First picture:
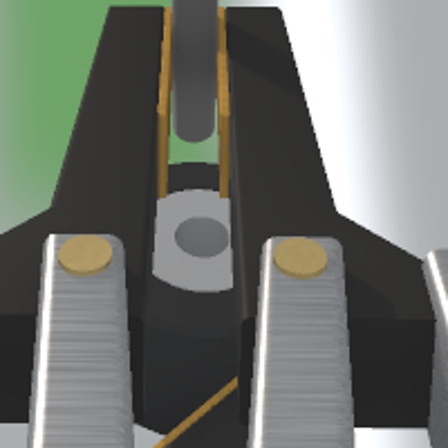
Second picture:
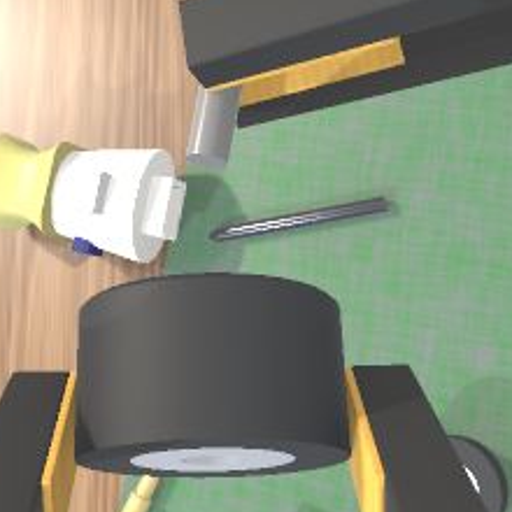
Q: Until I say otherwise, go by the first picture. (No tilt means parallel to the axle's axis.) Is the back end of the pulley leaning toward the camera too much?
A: Yes
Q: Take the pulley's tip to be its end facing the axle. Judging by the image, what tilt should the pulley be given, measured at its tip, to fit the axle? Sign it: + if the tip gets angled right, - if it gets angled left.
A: -2°
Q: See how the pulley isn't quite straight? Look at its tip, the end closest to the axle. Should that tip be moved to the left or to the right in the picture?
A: Left
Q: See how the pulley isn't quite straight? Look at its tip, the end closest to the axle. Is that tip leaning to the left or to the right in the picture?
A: Right
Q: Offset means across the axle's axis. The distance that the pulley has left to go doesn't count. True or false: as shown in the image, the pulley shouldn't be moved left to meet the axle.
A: False
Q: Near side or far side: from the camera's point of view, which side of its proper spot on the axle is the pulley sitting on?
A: Near side
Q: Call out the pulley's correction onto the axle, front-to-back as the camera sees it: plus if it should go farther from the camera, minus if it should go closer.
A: +4 mm
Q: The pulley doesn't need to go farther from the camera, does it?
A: Yes, it does.
